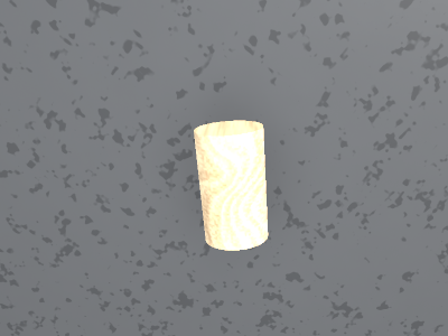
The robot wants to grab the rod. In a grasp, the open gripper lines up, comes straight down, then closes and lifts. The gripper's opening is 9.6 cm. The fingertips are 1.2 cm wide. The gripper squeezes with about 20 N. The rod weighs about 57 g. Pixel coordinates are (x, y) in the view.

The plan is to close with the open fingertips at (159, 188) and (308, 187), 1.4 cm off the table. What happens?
It's held firmly, and lifts cleanly.
